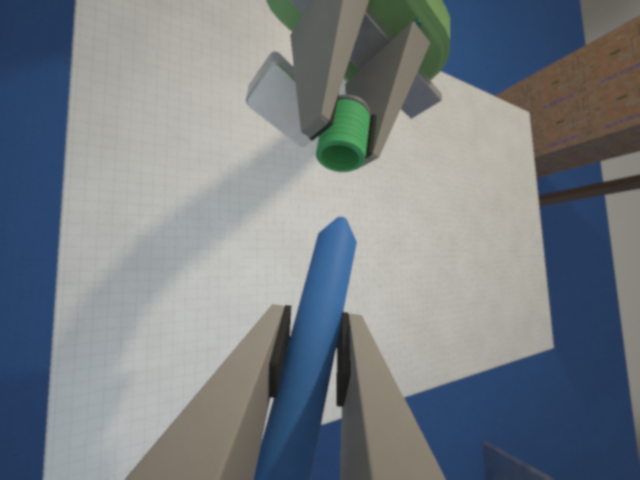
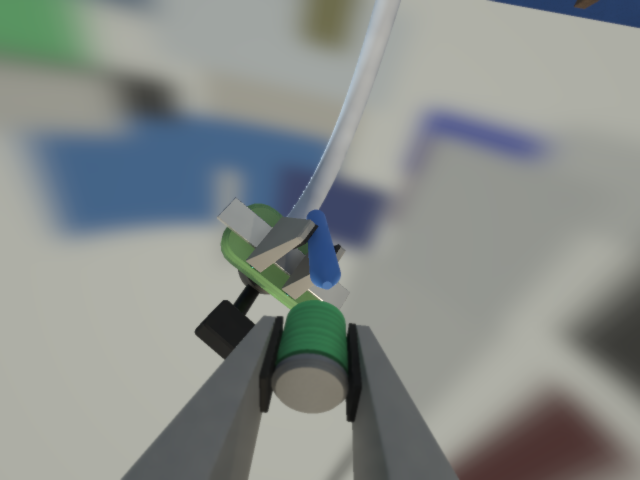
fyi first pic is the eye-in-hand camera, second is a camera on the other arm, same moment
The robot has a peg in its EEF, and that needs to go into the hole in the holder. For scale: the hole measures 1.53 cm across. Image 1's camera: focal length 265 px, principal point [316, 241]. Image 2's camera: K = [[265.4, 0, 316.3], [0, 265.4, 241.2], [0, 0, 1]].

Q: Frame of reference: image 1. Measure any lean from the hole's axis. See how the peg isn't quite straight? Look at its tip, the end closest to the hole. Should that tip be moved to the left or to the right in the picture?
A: Left

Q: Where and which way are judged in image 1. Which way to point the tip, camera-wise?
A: Toward the camera.
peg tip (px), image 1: [341, 219]
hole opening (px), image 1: [339, 158]
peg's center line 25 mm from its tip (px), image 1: [326, 284]
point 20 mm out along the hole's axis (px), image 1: [332, 202]
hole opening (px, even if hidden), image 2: [315, 323]
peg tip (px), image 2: [327, 285]
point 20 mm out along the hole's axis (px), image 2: [319, 288]
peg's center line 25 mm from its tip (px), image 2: [322, 258]
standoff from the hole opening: 26.1 mm
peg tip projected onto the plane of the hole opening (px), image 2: [325, 330]
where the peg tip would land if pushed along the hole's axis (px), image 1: [350, 159]

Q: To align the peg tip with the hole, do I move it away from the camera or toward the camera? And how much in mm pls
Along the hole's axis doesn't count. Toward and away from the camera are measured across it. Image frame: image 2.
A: 2.6 mm toward

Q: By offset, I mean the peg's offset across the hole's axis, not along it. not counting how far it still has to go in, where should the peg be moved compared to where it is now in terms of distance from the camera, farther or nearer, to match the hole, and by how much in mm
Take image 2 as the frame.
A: nearer, 2.6 mm
